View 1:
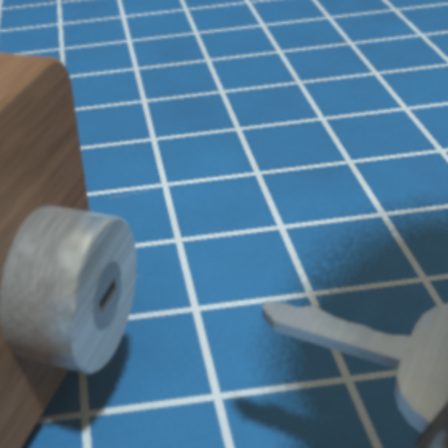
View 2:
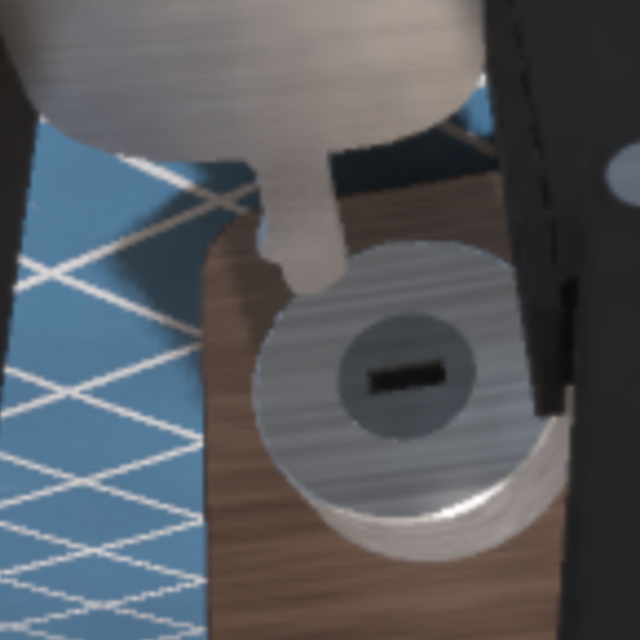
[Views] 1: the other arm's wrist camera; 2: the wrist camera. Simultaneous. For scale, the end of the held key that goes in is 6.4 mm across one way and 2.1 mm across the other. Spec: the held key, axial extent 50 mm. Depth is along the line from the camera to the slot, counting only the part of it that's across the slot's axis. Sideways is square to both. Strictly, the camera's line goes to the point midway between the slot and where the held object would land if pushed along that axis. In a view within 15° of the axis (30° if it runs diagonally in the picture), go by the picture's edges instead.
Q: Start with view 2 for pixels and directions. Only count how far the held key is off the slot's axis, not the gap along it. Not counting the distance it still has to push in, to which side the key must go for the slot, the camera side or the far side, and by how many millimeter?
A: To the far side, 1.3 mm.
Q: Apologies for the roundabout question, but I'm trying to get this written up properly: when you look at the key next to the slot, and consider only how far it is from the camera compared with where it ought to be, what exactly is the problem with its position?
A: It's too close to the camera
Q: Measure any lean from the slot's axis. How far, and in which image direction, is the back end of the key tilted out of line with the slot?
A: 8° to the right
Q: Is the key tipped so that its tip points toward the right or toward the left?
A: Its tip points toward the left.
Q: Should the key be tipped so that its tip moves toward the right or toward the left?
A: Its tip should move toward the right.
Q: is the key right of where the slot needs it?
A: no
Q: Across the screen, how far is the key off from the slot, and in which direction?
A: 2.8 mm to the left
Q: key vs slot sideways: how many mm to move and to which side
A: 2.8 mm, right
